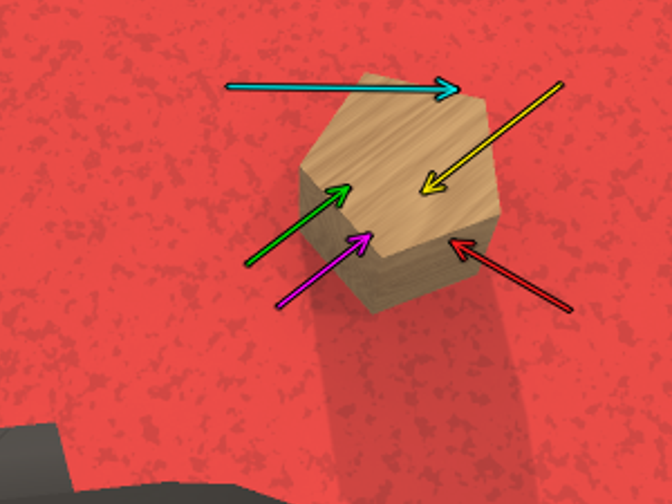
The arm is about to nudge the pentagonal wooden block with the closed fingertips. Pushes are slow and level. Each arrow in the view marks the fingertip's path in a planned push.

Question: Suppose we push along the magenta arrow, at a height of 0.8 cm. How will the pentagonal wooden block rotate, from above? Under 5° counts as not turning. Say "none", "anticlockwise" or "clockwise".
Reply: none
